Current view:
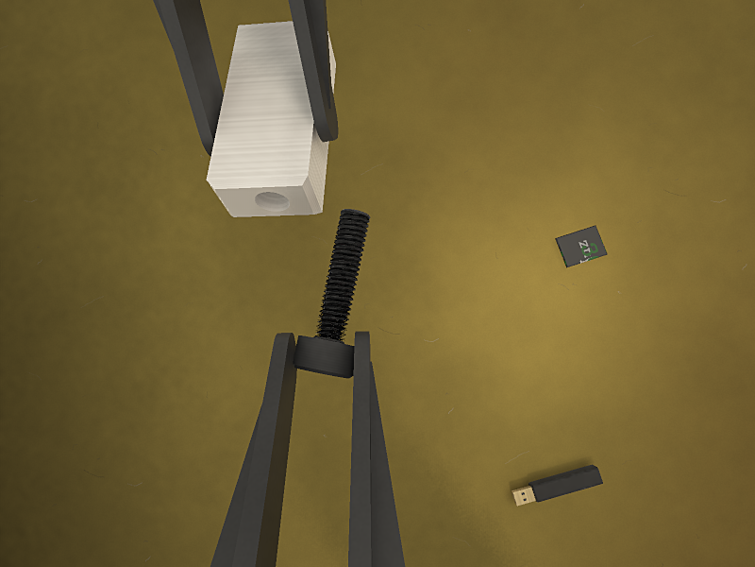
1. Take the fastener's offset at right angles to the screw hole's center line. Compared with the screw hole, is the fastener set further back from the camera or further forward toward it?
Further forward
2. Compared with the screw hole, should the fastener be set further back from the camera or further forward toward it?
Further back
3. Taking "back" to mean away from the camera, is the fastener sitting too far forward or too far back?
too far forward
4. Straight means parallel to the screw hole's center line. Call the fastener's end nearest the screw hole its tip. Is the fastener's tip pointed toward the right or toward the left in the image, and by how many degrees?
Toward the right, 7°
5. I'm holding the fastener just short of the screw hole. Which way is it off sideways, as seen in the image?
Right.
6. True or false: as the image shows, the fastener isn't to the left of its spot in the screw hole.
True
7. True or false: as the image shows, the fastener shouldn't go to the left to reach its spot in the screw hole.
False
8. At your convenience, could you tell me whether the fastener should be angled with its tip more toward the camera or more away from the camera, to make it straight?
Away
